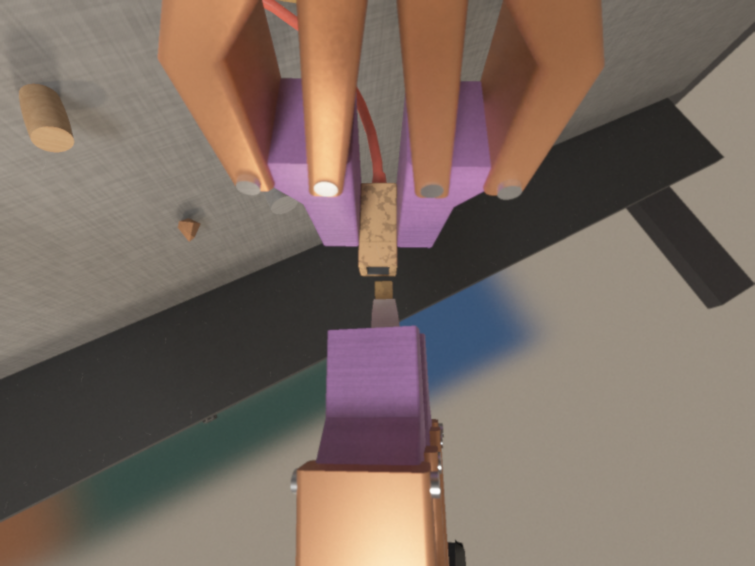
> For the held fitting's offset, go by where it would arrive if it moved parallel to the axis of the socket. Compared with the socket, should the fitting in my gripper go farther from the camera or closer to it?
It should go closer to the camera.

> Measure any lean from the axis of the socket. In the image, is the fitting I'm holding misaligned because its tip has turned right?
No

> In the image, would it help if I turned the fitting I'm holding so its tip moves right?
Yes

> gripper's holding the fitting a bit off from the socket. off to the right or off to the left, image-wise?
to the right

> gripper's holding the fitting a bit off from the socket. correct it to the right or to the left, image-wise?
to the left
